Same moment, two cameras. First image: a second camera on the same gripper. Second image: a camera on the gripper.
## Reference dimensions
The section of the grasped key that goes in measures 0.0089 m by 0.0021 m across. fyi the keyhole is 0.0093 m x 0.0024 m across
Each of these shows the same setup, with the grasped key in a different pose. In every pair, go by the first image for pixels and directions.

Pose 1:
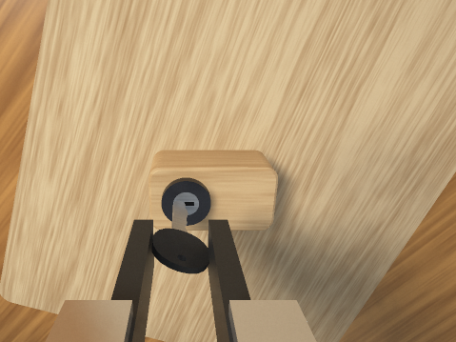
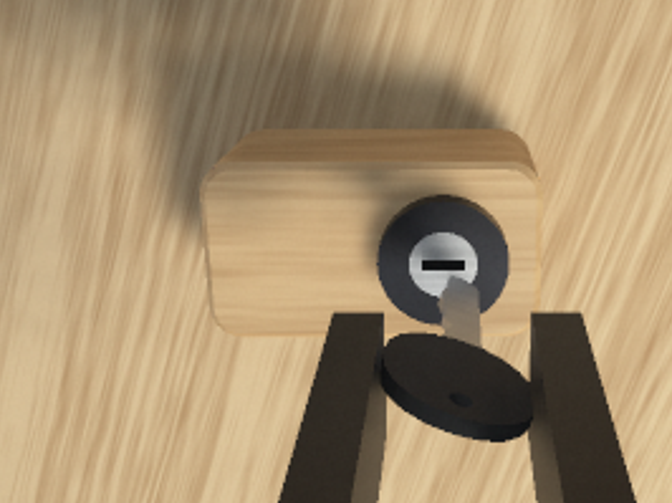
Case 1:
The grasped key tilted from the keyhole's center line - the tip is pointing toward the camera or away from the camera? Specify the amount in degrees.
0 degrees
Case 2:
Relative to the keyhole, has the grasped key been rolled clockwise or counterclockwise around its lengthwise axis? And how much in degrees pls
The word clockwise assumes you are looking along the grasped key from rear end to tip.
clockwise, 19 degrees
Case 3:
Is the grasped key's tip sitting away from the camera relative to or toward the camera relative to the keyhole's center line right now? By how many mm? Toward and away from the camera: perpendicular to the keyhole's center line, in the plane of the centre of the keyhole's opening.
toward, 2.5 mm
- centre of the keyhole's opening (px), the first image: (186, 204)
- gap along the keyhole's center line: 3.5 mm

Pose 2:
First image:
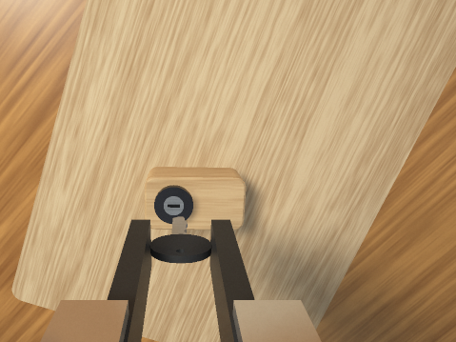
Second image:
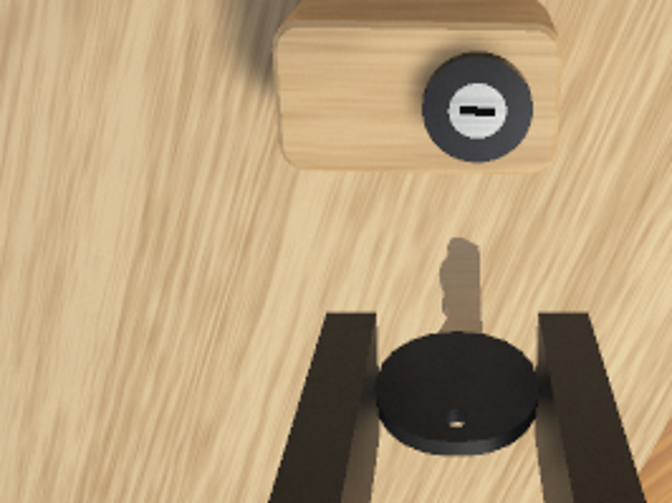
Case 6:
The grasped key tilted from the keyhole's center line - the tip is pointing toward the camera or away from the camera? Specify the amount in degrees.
away, 6 degrees
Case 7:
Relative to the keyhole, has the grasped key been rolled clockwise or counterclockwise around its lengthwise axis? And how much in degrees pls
counterclockwise, 1 degree
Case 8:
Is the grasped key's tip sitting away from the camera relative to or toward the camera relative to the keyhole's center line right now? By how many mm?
toward, 11.5 mm
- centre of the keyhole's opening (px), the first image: (173, 205)
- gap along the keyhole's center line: 52.8 mm

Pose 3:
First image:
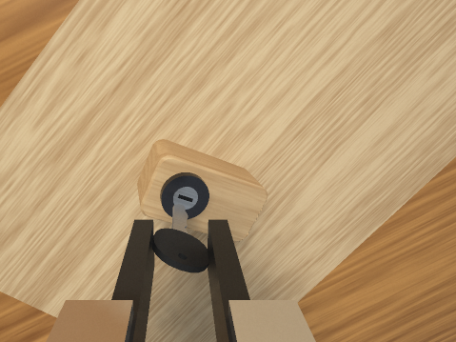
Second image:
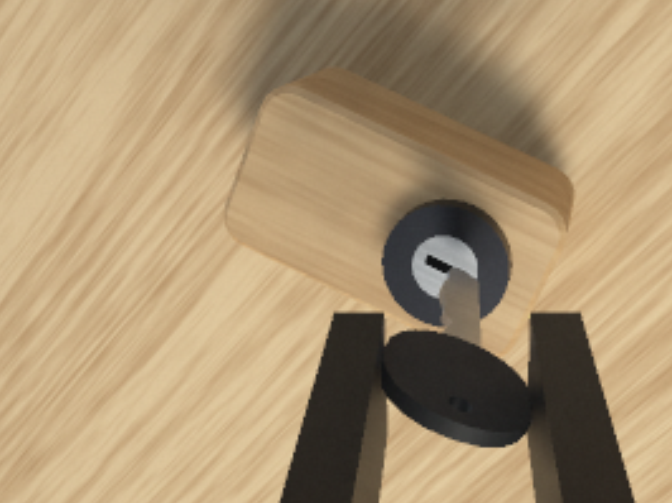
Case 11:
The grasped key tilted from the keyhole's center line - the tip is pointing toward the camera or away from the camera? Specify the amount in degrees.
away, 7 degrees
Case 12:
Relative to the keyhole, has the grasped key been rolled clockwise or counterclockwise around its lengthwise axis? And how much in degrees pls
counterclockwise, 1 degree
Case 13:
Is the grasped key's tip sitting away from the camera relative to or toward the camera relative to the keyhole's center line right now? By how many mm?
away, 0.2 mm
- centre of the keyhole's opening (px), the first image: (185, 198)
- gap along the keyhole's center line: 6.5 mm

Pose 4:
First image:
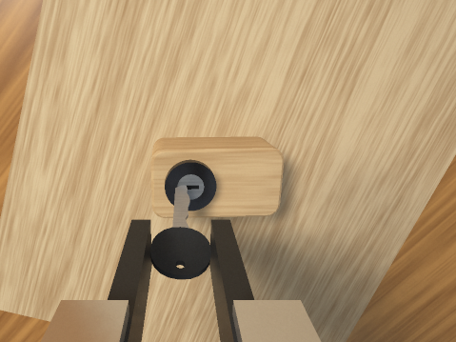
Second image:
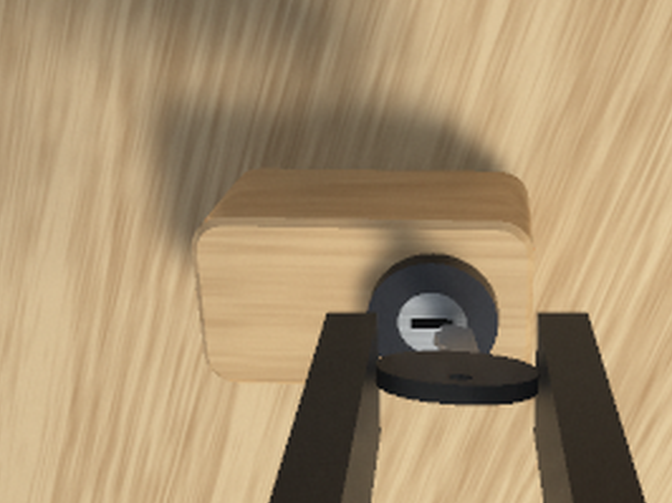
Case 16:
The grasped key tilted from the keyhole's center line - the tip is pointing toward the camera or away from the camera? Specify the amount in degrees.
toward, 19 degrees
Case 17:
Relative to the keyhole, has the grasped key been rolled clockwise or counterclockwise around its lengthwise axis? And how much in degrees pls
clockwise, 3 degrees
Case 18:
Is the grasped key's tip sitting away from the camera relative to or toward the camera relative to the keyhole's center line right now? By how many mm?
toward, 1.5 mm
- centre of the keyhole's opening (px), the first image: (190, 187)
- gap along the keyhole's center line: 1.1 mm
